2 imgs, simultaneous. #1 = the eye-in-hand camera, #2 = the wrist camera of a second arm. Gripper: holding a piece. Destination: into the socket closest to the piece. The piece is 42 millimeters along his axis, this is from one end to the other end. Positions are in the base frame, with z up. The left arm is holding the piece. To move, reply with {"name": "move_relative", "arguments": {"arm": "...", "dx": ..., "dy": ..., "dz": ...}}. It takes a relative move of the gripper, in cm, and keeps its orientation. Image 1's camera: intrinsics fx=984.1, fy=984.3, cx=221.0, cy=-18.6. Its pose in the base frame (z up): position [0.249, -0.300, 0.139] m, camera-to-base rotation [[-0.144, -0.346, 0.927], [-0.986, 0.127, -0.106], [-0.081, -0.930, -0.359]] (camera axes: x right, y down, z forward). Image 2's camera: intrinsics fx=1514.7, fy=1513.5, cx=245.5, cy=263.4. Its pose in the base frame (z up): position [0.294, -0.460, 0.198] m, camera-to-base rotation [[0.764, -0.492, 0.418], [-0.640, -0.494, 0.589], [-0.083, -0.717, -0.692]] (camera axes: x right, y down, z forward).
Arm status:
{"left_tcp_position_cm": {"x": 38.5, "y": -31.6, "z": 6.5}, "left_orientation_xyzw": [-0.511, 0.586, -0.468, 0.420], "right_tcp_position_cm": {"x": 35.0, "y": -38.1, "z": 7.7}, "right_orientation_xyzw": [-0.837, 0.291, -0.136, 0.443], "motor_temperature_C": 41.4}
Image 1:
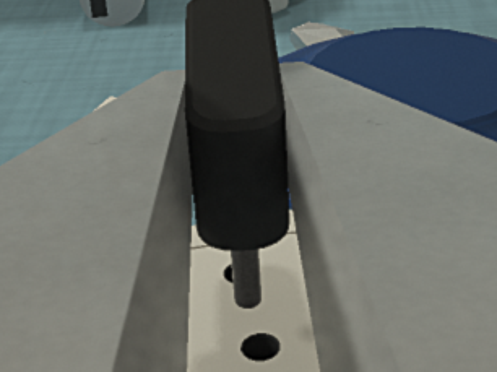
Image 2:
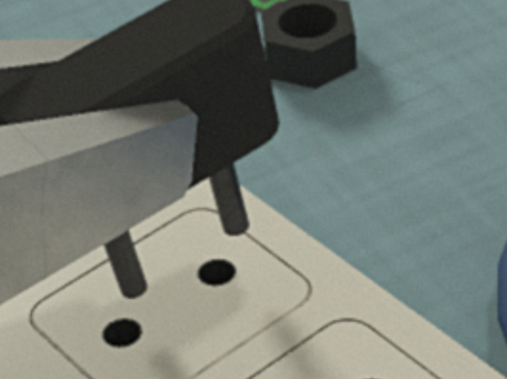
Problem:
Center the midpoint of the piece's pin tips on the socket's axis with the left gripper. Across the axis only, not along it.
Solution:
{"name": "move_relative", "arguments": {"arm": "left", "dx": -0.4, "dy": 0.0, "dz": 0.0}}

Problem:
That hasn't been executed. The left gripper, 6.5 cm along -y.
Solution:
{"name": "move_relative", "arguments": {"arm": "left", "dx": 0.0, "dy": -6.5, "dz": 0.0}}
